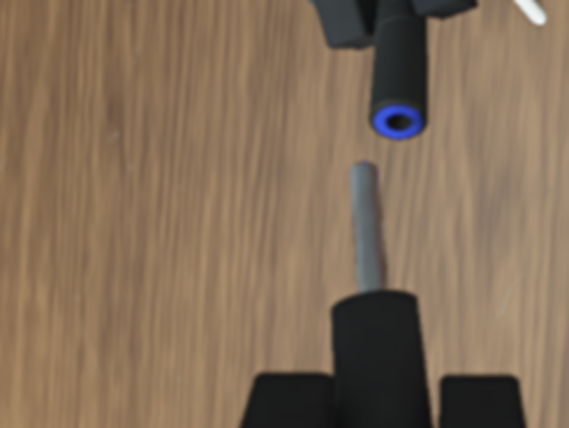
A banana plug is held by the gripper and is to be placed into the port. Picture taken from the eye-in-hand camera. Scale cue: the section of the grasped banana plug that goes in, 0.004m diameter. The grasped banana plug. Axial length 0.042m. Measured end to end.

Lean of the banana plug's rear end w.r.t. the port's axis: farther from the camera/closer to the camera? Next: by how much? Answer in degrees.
9° farther
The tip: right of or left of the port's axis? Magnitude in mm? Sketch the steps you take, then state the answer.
Tip at [363, 166], port at [398, 122]
Gap along the axis ≈ 11.2 mm
Pushed straight in, it lands at [368, 104]
Its miss has a component of 30.8 px left
Scale that way ≈ 6.76 px/mm
Offset = 30.8 / 6.76 = 4.6 mm
Answer: 4.6 mm left
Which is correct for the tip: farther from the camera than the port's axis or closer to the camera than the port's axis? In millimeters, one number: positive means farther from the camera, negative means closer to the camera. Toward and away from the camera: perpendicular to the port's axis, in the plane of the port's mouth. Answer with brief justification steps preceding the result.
Tip at [363, 166], port at [398, 122]
Gap along the axis ≈ 11.2 mm
Pushed straight in, it lands at [368, 104]
Its miss has a component of 16.0 px closer to the camera
Scale that way ≈ 4.6 px/mm
Offset = 16.0 / 4.6 = 3.5 mm
Answer: -3.5
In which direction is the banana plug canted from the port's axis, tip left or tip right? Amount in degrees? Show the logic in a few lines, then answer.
Tip at [363, 166]
20 mm back along its center line: [376, 324]
If it were straight, that would be at [350, 313]
The difference has a component of 25.9 px right
At about 8.98 px/mm, that's 25.9 / 8.98 = 2.9 mm
Its rear end leans asin(2.9 / 20) = 8° that way, so its tip points left
Answer: 8° left
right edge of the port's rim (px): [412, 122]
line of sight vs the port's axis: 48°
